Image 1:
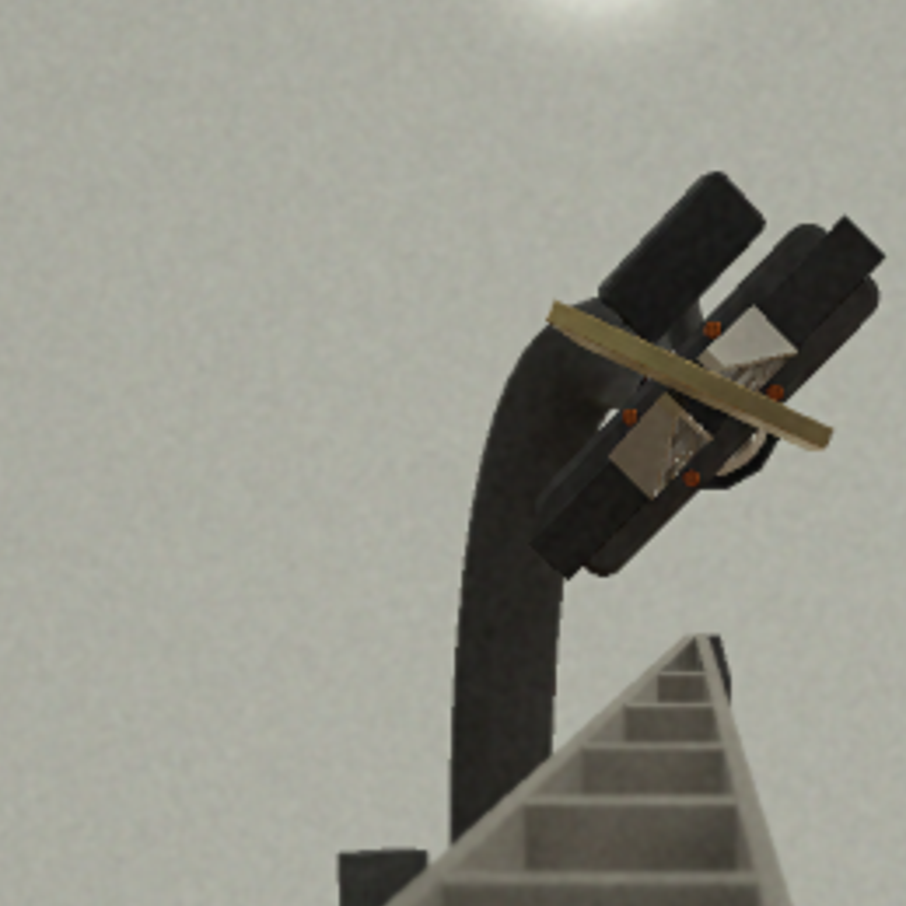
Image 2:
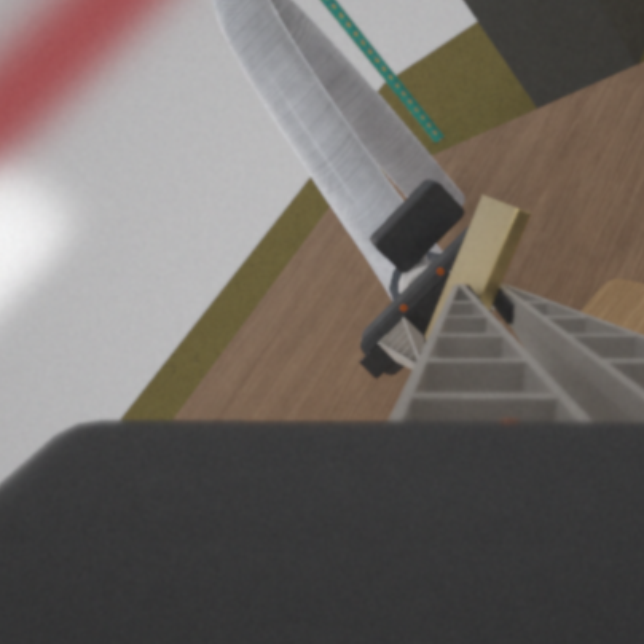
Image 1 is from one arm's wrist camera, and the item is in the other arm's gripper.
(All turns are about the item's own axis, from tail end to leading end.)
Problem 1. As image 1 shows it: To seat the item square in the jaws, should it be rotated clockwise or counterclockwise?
clockwise
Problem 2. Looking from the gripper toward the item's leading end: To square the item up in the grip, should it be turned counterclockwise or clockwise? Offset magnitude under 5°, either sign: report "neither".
counterclockwise
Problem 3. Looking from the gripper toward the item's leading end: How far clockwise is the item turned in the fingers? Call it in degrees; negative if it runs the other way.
20
